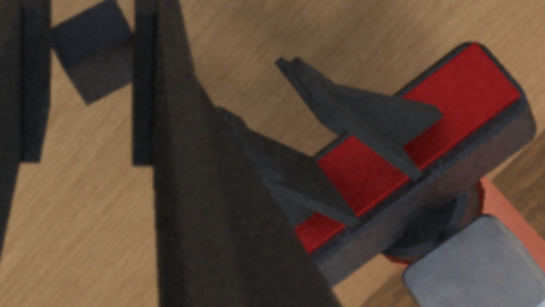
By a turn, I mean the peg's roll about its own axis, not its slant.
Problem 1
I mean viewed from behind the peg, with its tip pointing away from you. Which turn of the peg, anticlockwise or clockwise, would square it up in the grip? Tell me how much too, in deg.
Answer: 28.9° clockwise
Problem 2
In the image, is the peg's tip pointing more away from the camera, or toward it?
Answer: Away
